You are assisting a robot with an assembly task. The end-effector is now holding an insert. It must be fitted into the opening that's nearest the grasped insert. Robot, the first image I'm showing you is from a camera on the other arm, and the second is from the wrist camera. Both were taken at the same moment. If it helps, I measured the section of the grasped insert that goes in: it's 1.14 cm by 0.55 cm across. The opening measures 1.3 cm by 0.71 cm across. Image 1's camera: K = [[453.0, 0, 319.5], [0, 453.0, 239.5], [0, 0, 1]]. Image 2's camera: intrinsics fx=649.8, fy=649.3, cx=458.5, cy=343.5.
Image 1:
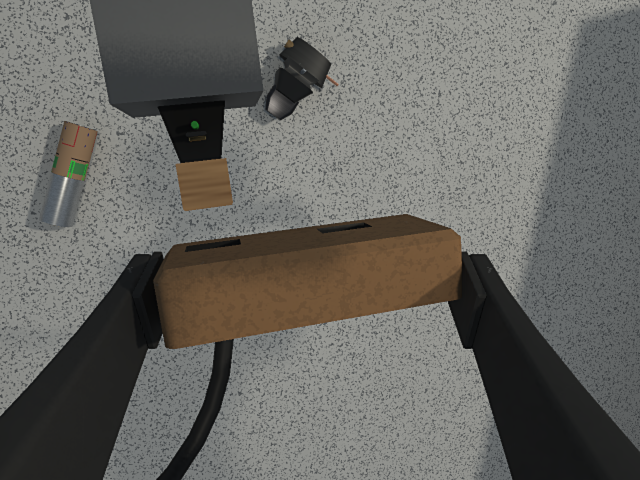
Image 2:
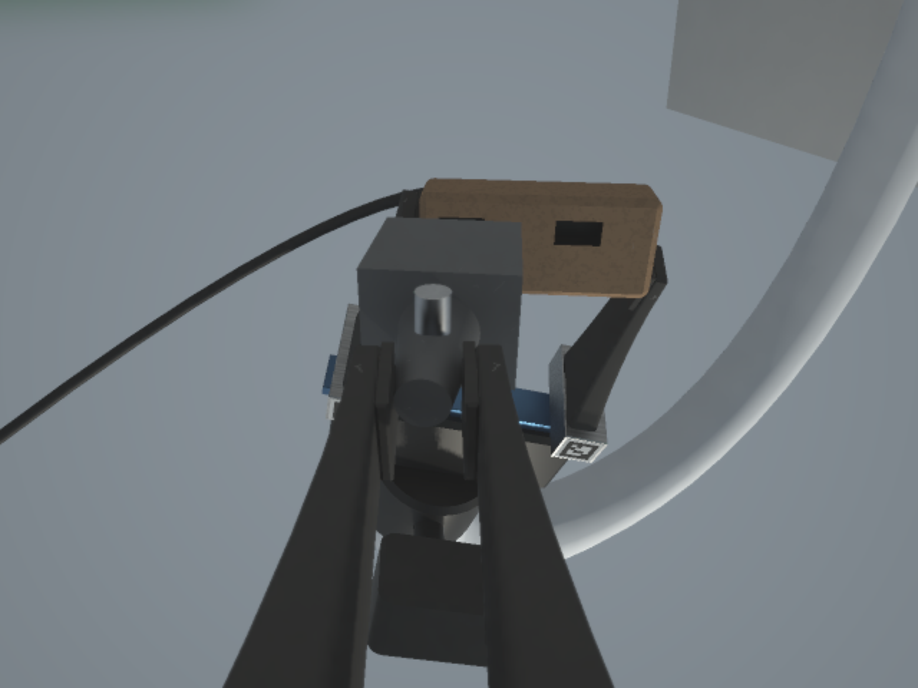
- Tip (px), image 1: x=208, y=207
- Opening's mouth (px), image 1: x=213, y=245
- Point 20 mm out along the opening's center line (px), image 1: x=201, y=161
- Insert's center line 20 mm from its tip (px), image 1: x=195, y=121
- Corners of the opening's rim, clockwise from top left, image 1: x=186, y=246, x=239, y=238, x=241, y=244, x=184, y=252
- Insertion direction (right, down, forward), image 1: [0.09, 0.97, 0.21]
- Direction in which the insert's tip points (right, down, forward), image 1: [0.12, 0.98, 0.18]
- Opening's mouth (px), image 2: x=461, y=229
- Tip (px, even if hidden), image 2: x=460, y=238
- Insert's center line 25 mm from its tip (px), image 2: x=452, y=272
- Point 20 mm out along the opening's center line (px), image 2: x=456, y=256
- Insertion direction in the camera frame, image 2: [0.06, -0.50, 0.87]
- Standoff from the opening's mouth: 0.0092 m
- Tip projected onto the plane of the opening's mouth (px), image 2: x=462, y=226
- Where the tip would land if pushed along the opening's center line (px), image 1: x=214, y=244
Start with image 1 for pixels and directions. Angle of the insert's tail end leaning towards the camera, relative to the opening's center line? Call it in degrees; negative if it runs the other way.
-2
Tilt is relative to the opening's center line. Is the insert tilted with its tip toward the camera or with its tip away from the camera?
It's tilted 2° with its tip toward the camera.
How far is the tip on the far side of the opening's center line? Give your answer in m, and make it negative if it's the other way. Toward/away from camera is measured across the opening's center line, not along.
0.0010
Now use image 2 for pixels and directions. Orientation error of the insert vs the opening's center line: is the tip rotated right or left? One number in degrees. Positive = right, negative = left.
1
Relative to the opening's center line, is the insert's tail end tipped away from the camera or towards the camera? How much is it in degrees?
2° towards
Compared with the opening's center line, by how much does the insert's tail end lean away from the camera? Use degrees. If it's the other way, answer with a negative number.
-2
